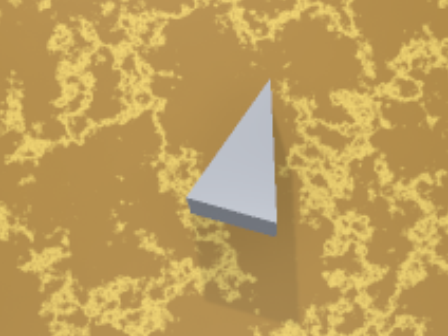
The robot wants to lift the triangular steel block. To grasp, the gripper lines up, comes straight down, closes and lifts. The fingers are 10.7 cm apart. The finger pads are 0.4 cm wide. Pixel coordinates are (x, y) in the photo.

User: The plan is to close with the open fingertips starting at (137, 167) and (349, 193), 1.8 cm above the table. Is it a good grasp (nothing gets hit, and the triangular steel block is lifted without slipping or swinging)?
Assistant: Yes.
